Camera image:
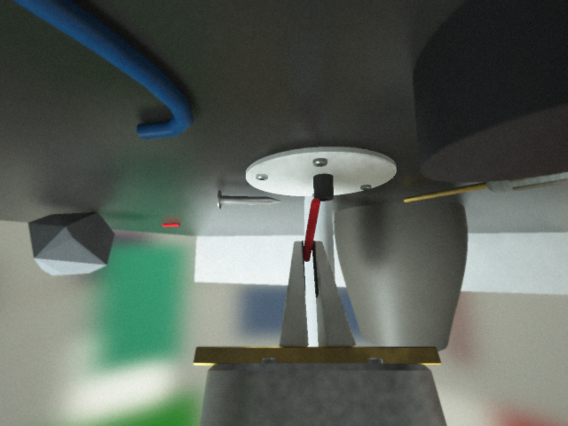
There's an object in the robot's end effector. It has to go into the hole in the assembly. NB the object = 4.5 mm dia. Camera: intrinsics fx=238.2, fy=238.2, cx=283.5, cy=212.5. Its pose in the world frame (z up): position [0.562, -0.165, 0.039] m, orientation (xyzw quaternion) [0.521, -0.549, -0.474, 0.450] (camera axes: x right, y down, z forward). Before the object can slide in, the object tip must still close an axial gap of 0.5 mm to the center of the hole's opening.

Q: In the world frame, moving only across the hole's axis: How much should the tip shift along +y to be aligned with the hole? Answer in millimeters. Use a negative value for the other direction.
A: -4
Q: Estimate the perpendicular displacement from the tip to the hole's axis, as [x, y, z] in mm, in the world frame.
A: [-5.1, -4.0, 0.0]
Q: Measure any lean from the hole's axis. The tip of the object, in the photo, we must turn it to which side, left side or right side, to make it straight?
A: left
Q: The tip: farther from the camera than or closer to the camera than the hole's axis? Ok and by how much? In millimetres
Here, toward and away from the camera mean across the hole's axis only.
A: Unclear from this view: somewhere between 10 mm closer and 1 mm farther. I'd look again from closer, or from another side.
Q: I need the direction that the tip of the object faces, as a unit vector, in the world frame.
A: [0.48, -0.14, -0.87]
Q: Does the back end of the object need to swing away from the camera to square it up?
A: No
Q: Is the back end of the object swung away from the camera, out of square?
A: Yes
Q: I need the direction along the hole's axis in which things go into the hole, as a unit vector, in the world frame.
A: [0.00, 0.00, -1.00]
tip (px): (316, 198)
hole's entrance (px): (323, 199)
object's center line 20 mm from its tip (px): (309, 235)
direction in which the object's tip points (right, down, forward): [0.12, -0.93, -0.35]
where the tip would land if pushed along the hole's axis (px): (316, 197)
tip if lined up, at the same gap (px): (323, 200)
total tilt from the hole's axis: 30 deg
